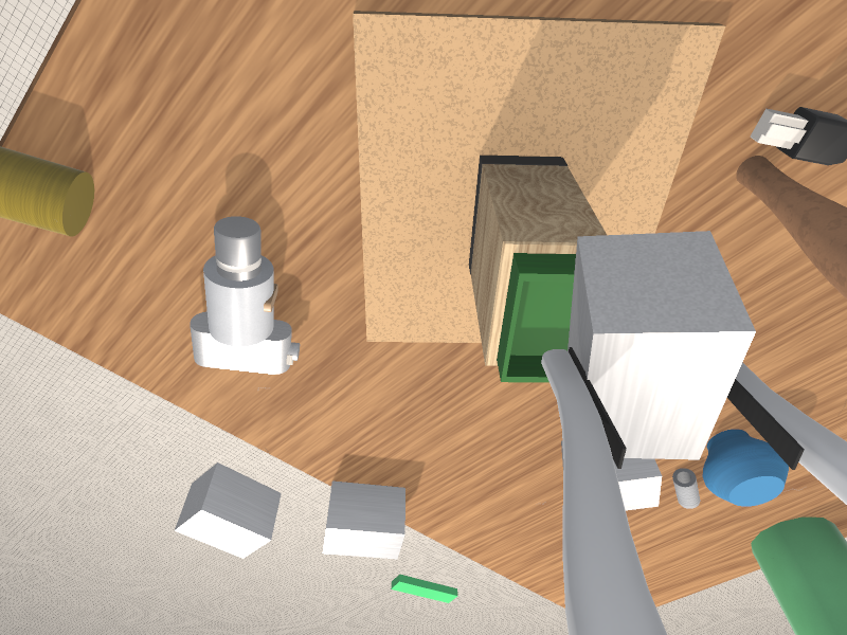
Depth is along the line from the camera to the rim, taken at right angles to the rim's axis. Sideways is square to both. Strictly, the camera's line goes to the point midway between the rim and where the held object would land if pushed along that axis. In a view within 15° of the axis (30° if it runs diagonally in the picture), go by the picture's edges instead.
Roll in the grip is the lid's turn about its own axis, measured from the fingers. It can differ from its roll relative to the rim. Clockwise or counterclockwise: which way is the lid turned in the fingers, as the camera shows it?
counterclockwise
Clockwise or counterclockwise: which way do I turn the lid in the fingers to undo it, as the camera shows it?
clockwise
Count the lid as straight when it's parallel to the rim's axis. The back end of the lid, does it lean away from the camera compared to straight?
Yes
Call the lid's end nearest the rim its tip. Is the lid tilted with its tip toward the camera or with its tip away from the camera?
It's tilted 3° with its tip toward the camera.
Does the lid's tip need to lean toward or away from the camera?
It needs to lean away from the camera.
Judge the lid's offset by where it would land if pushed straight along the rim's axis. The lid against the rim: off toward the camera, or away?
toward the camera
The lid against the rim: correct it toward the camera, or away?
away
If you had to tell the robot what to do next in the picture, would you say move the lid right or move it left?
I'd say move it left.
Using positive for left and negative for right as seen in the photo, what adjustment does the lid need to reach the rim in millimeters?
+24.4 mm
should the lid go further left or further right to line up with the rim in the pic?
further left
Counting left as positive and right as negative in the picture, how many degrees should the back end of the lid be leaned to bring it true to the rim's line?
-9°
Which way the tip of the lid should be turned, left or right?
It should be turned to the left.
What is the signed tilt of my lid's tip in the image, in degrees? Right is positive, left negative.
9°
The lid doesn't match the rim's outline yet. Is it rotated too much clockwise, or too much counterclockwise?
It's rotated too much counterclockwise.
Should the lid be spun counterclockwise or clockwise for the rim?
Clockwise
